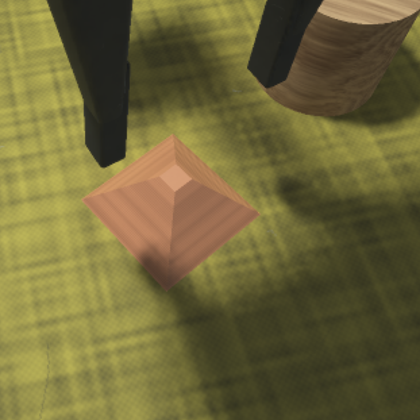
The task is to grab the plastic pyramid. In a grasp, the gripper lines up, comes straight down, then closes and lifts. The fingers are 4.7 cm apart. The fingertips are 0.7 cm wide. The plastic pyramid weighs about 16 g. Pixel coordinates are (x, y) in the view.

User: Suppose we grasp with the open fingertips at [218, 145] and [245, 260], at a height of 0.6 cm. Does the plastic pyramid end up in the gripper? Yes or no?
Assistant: No
